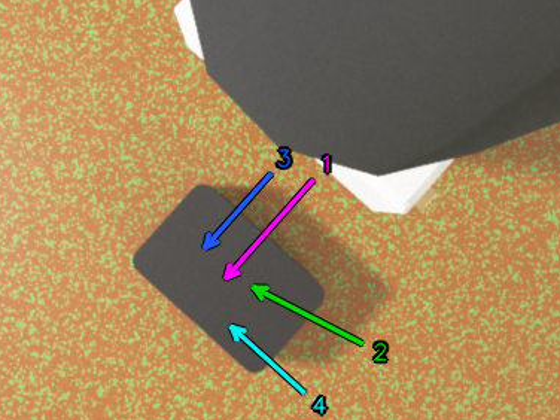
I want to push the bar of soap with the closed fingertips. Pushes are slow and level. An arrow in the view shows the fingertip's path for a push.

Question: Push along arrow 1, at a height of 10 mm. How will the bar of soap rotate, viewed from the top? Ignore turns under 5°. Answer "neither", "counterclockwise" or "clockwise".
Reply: neither
